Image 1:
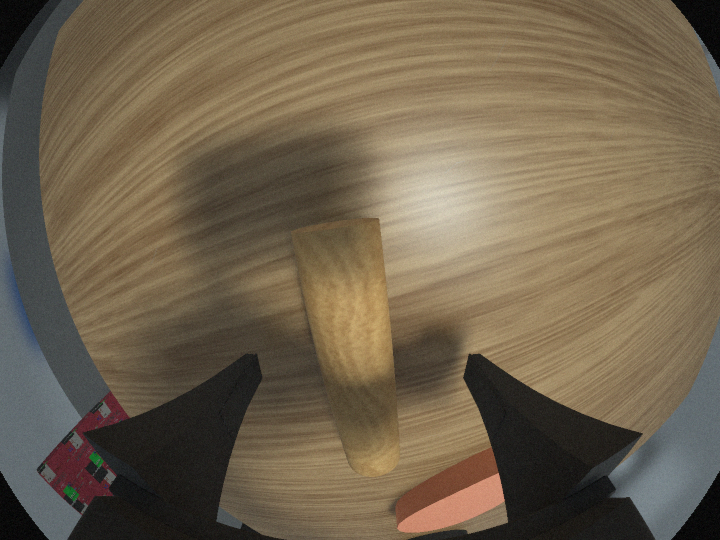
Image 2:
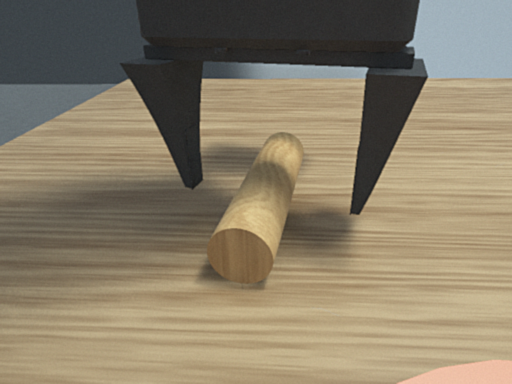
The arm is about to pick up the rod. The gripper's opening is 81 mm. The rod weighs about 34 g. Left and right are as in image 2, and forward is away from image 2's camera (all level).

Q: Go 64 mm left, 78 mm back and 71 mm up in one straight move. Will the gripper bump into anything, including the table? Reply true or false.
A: false
